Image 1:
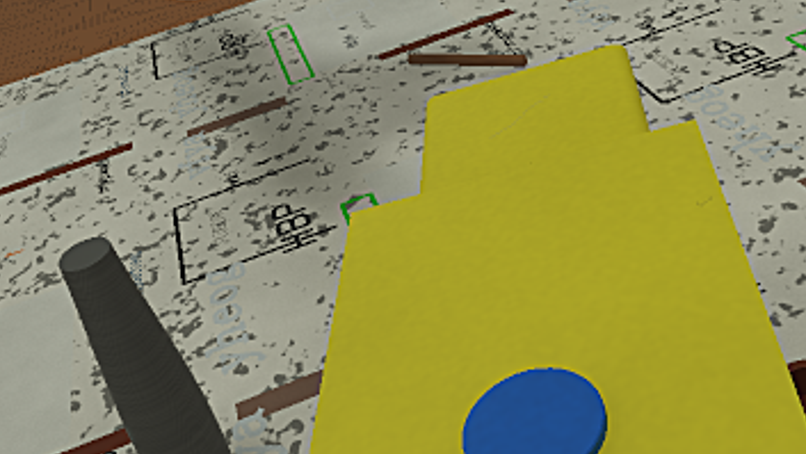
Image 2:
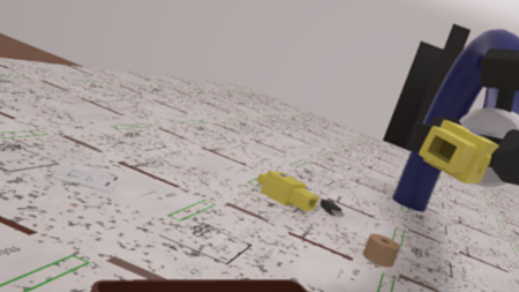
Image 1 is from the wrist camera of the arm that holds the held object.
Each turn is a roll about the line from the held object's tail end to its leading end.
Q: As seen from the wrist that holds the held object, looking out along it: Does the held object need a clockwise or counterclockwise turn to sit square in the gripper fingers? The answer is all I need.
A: clockwise
